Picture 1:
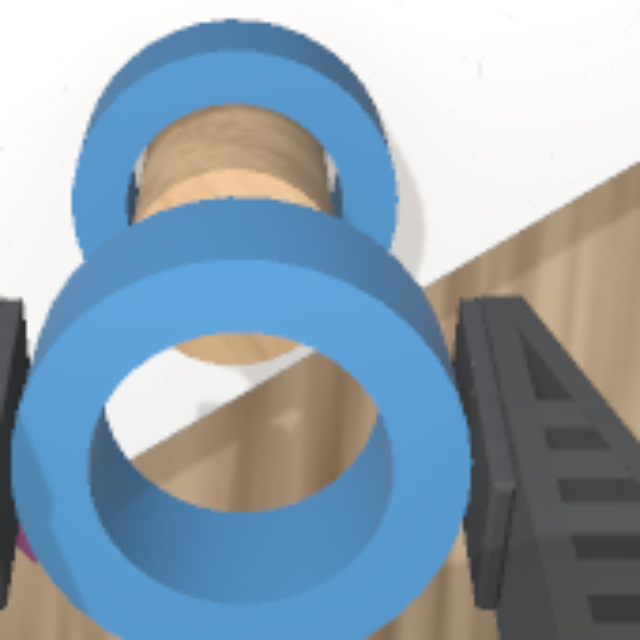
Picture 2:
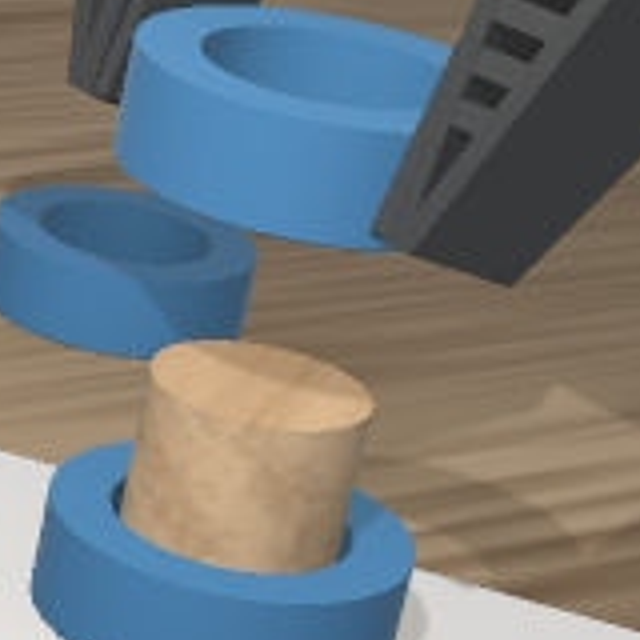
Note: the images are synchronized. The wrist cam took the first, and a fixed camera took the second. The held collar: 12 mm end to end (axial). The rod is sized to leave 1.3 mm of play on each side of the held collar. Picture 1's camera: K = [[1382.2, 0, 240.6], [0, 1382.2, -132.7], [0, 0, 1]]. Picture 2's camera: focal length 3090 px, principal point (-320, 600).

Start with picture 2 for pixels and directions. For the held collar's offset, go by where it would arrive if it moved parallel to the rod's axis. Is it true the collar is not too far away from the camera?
No
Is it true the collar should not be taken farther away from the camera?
Yes
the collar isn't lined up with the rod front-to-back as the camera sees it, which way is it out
back, away from the camera
